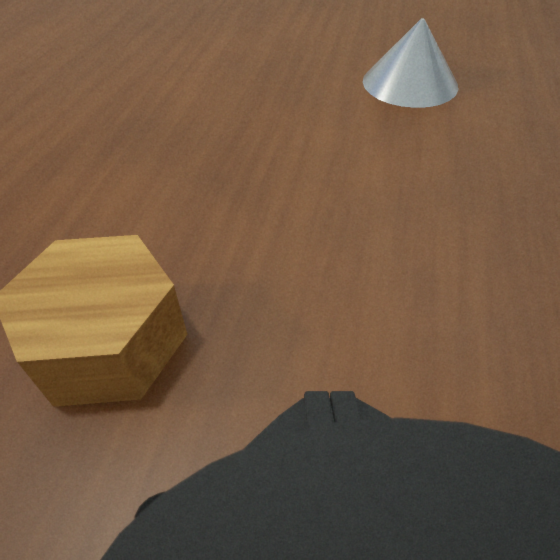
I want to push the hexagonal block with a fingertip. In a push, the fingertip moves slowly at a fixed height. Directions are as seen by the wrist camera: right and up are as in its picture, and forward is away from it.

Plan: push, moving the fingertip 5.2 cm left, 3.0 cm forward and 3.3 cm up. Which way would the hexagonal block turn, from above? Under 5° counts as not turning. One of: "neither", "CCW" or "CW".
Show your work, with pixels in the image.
The push goes from (328, 410) to (142, 269).
In the image, it goes mostly left.
The center of mass is at (96, 317).
The push's line passes above the center of mass.
Pushing left, above the center of mass, turns it counterclockwise.
Answer: CCW

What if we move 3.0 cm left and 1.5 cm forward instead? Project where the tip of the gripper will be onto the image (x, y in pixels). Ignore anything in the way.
(210, 393)

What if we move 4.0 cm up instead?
(328, 237)

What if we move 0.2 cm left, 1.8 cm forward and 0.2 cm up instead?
(316, 384)

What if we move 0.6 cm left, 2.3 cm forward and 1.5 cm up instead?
(299, 335)
